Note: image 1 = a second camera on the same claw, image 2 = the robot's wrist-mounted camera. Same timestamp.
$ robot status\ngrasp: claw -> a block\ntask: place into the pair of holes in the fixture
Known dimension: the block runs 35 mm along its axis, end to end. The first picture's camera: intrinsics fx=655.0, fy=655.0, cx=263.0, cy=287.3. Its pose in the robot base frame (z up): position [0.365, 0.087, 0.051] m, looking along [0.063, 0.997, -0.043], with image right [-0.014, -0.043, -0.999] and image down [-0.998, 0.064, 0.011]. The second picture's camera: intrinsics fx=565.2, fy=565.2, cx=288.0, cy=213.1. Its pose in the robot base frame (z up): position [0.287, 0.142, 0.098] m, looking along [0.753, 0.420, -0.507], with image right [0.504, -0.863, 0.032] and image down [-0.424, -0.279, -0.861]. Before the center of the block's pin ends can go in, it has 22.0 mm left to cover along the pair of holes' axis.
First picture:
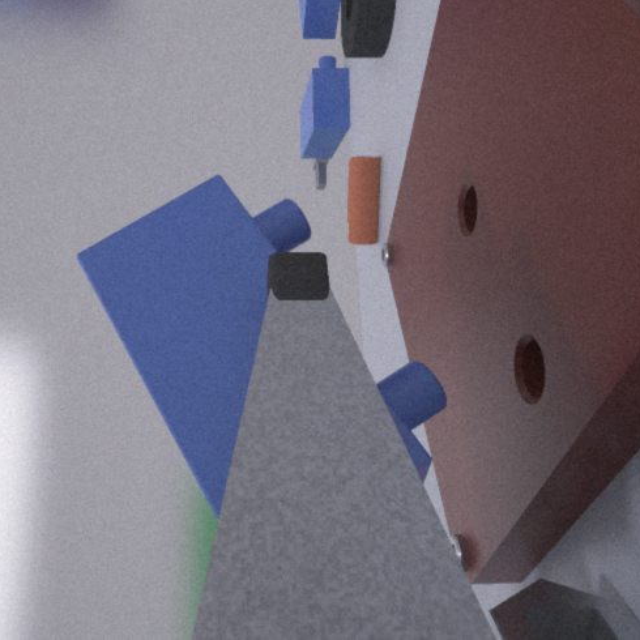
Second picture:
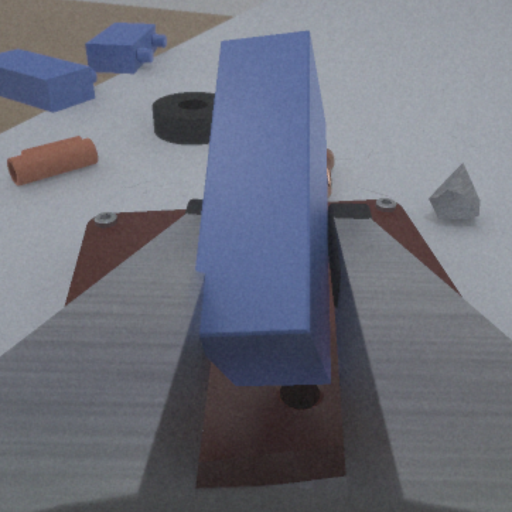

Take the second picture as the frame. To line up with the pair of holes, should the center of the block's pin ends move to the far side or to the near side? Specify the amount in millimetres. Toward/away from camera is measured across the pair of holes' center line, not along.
Far side, 2.7 mm
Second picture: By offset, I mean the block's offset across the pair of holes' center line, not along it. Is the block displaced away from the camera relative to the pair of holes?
No
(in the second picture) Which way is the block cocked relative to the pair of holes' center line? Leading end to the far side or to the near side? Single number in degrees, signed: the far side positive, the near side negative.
29
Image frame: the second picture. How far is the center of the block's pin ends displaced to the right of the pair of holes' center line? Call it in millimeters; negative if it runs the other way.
0.8
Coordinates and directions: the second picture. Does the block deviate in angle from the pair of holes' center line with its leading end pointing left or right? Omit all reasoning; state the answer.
Right
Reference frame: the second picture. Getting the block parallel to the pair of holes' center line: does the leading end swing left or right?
Left
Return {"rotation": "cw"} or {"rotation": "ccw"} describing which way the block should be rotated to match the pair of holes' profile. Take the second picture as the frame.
{"rotation": "ccw"}
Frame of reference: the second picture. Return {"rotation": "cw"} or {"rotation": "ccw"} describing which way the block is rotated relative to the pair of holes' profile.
{"rotation": "cw"}
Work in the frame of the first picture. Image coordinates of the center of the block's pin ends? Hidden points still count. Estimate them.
[360, 293]
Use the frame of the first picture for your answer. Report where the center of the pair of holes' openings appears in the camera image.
[494, 280]
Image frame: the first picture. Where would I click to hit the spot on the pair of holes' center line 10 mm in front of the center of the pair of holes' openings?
[432, 280]
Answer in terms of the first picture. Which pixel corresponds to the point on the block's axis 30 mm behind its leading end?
[194, 396]
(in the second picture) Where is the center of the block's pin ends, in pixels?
[293, 259]
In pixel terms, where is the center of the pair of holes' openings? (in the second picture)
[286, 331]
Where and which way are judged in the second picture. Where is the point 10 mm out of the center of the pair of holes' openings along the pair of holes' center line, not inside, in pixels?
[288, 297]
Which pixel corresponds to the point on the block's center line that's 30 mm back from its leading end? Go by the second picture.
[263, 177]
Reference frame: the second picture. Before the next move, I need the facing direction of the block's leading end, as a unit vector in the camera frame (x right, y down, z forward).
[0.17, 0.51, 0.85]
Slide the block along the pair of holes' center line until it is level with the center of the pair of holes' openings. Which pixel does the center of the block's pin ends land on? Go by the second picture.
[289, 339]
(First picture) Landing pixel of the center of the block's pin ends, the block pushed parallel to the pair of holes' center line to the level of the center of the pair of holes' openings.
[499, 291]
